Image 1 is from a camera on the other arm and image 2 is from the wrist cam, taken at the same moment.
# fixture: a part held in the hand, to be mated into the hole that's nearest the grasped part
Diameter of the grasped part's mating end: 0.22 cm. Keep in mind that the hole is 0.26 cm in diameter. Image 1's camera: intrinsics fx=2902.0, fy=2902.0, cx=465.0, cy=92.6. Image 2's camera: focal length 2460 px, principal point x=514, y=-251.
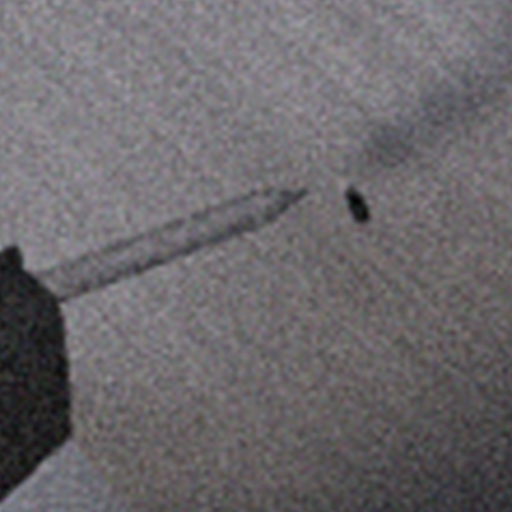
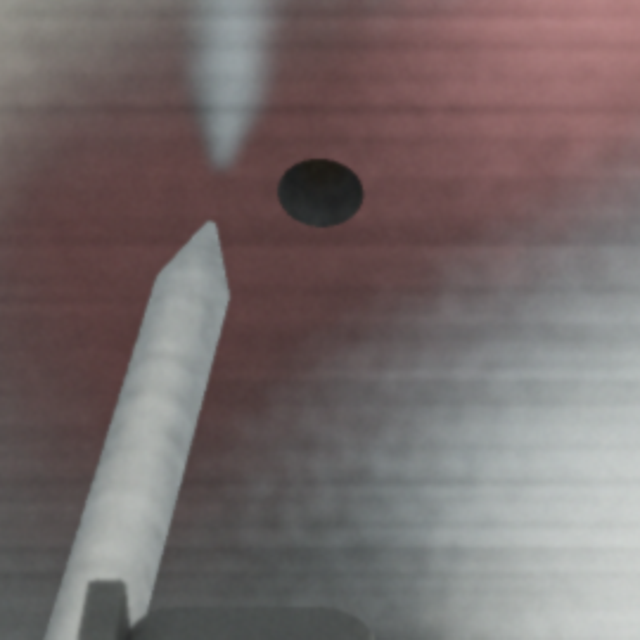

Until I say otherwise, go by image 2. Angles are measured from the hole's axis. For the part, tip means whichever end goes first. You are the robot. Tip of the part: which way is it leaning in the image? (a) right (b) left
a
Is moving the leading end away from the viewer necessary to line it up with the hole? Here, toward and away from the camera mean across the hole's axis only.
No
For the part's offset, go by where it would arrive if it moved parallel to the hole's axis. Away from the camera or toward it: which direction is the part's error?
Away from the camera.
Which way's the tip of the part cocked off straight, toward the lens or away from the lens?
Away
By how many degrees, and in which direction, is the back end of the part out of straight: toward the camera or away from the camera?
3°, toward the camera
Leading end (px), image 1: x=308, y=189
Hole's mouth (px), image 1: x=358, y=206
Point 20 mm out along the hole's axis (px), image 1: x=77, y=348
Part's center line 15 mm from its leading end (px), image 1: x=92, y=271
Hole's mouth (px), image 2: x=320, y=193
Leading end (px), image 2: x=210, y=226
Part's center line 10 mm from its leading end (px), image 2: x=146, y=449
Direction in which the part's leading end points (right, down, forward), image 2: [0.05, -0.41, 0.91]
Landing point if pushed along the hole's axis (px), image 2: x=215, y=196
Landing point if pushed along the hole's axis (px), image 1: x=327, y=180
